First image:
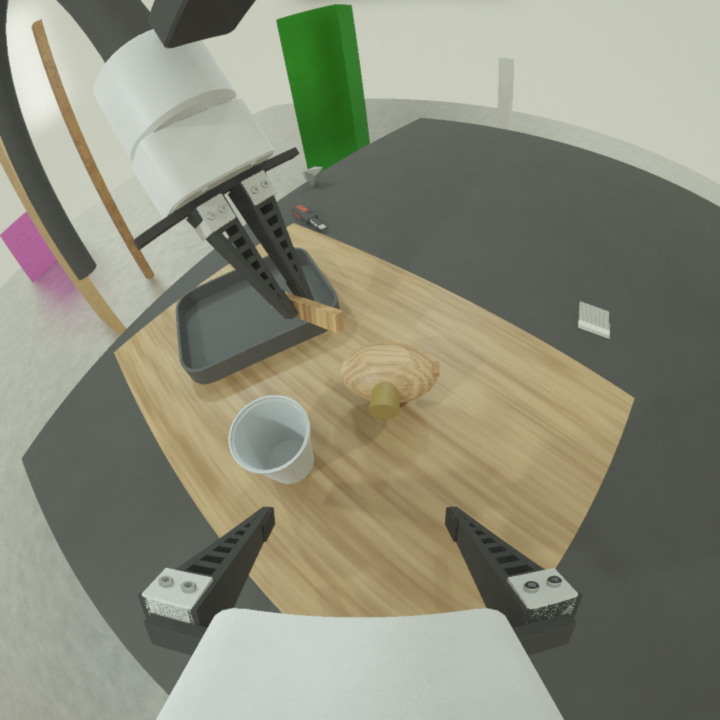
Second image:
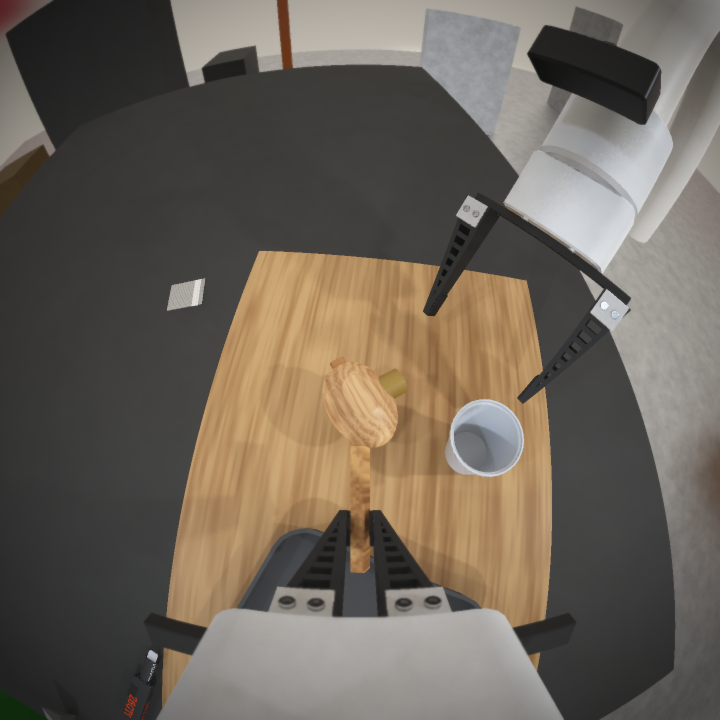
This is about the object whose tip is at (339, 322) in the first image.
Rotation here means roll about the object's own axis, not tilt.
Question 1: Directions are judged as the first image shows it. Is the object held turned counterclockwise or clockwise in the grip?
Clockwise
